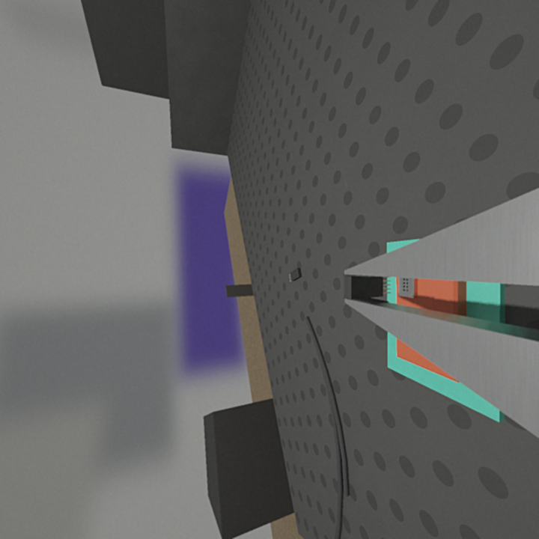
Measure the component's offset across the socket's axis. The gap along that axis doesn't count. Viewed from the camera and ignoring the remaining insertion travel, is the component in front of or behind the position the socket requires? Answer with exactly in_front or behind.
in_front

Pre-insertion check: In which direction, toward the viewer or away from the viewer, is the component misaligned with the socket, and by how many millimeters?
Toward the viewer, 7.8 mm

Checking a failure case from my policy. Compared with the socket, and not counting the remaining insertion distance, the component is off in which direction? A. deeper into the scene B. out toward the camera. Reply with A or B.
B

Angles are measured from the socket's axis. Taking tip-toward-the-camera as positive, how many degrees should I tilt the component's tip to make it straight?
3 degrees

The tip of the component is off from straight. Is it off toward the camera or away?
away

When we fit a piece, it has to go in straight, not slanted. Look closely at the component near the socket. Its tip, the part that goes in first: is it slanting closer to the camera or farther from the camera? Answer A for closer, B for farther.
B
